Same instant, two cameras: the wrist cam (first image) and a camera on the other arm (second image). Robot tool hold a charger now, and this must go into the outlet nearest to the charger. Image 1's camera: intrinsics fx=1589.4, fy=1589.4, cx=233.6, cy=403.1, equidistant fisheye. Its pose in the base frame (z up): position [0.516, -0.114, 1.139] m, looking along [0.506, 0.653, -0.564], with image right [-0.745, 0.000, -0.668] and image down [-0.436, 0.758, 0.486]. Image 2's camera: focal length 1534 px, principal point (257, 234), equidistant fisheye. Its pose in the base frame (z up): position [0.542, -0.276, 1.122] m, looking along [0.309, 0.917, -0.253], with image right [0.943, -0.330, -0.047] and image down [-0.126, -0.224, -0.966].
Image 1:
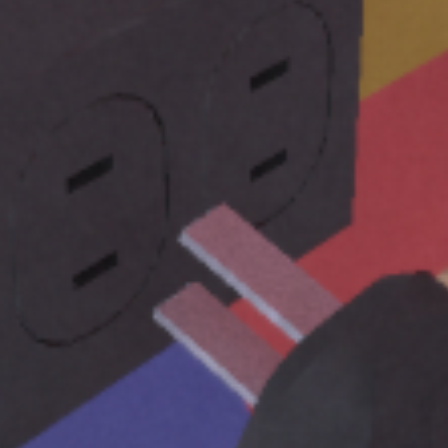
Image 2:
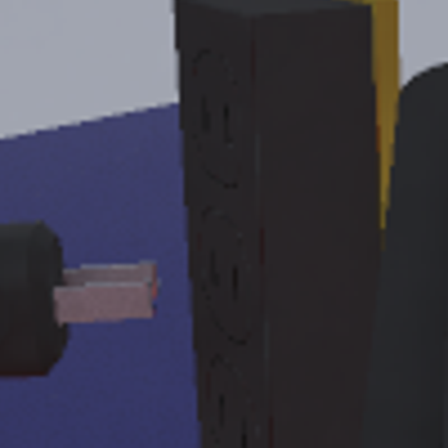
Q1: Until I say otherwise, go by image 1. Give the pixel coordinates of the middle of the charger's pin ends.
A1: (185, 259)

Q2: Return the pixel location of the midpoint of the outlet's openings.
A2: (93, 223)

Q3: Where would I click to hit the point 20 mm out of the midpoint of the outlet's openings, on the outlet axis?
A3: (229, 296)

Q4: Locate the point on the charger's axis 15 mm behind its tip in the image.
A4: (291, 351)

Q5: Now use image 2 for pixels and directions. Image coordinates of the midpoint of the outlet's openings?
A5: (224, 275)

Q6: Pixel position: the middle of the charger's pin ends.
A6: (155, 288)

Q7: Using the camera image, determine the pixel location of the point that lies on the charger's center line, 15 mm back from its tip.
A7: (73, 294)

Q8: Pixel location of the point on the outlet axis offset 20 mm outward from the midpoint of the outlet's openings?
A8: (119, 290)

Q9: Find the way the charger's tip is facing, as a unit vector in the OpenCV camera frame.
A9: [1.00, -0.08, -0.03]

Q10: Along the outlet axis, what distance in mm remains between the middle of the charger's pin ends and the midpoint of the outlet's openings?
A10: 13.8 mm

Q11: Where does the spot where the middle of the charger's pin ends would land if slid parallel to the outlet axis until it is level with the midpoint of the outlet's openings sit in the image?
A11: (227, 278)

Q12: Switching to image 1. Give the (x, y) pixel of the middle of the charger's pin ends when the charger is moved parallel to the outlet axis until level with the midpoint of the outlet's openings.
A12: (93, 210)

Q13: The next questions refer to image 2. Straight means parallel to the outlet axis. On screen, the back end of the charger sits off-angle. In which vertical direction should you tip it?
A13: Down

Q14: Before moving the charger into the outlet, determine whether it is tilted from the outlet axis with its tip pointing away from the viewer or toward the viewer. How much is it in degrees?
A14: 19.4° toward

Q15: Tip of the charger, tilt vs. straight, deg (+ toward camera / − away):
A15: 19.4°

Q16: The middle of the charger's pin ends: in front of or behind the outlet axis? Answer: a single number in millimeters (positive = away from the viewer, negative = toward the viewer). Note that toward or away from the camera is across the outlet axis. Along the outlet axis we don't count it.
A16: -1.5

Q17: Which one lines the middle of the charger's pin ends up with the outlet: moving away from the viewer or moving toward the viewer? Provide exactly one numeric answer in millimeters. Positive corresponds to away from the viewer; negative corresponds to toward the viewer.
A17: +1.5

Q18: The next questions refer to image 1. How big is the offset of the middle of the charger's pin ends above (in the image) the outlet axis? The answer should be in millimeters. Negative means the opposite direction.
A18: +1.2

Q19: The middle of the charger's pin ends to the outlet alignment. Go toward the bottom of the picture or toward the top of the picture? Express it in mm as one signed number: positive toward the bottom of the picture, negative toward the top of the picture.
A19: +1.2
